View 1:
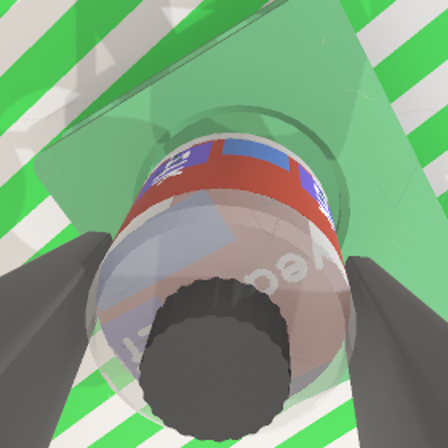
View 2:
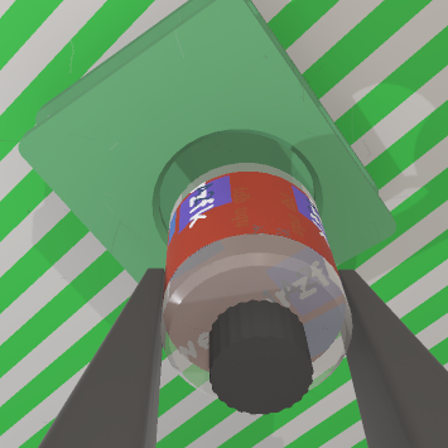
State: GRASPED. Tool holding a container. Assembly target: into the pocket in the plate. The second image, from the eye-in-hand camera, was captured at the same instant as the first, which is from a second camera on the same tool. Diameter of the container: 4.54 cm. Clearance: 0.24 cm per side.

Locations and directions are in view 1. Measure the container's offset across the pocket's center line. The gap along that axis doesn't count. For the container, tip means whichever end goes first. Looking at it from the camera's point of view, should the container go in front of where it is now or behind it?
behind
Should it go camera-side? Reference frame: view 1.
No.
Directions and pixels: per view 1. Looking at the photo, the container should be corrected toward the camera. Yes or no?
No
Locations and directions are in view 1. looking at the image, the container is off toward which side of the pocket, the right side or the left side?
the left side
